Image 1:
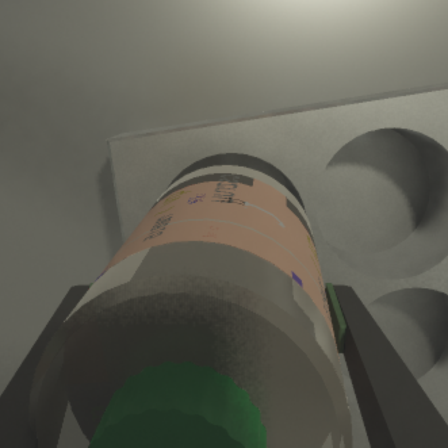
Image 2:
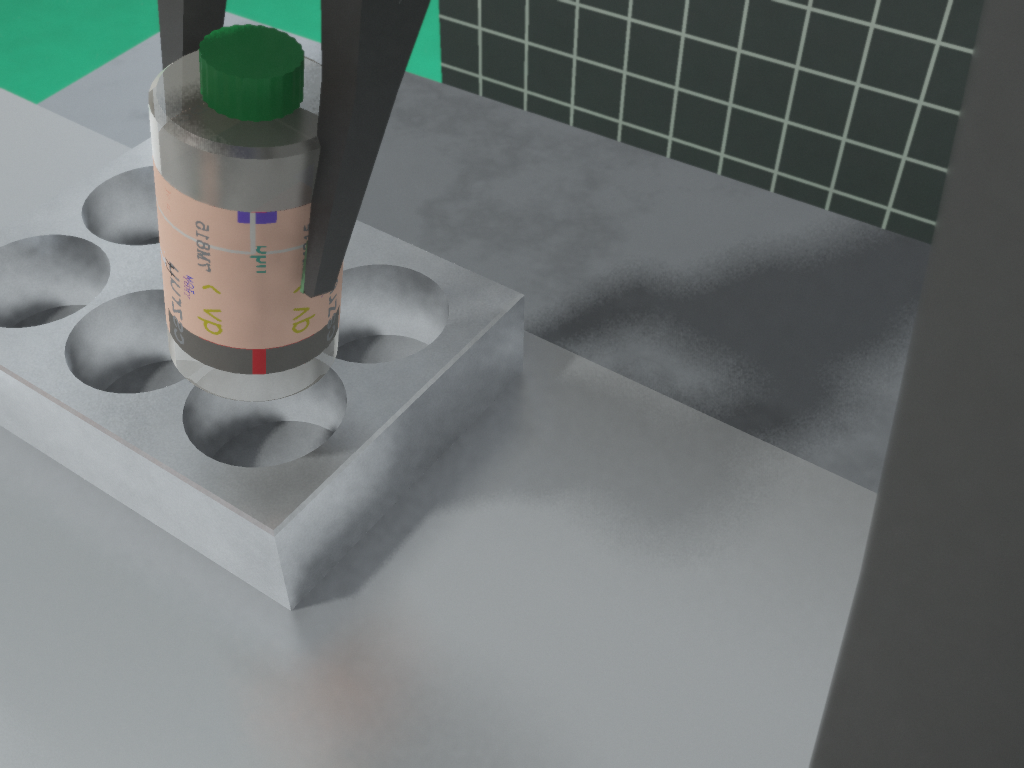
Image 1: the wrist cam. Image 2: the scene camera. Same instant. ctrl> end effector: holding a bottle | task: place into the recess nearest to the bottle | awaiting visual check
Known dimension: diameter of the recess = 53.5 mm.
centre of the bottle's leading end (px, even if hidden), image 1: (228, 247)
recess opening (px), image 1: (231, 229)
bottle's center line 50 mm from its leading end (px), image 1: (211, 321)
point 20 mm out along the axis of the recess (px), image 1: (234, 242)
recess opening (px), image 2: (265, 405)
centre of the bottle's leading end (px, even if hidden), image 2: (254, 345)
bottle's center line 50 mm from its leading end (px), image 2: (253, 218)
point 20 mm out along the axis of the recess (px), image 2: (256, 362)
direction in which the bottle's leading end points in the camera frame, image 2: [-0.15, 0.69, 0.71]
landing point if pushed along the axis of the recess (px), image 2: (268, 410)
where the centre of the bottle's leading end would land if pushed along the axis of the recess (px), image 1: (224, 226)
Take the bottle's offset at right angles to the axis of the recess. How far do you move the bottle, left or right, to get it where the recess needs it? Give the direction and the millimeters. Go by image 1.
2.3 mm right
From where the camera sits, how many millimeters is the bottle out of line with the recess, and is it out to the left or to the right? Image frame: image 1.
2.3 mm, to the left
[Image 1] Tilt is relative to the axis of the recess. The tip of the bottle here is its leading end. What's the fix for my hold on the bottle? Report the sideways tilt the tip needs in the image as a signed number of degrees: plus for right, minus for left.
-7°
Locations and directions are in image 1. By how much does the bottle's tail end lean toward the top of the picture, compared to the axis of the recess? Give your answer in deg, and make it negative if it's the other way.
-5
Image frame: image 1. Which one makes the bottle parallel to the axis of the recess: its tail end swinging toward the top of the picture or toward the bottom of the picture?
up
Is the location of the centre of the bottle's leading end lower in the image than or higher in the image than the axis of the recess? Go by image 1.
higher
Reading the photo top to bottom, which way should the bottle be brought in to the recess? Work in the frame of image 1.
Toward the bottom
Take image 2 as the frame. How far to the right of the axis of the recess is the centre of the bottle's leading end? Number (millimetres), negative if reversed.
+0.5
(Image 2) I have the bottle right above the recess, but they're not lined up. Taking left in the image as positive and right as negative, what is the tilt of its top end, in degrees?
-8°
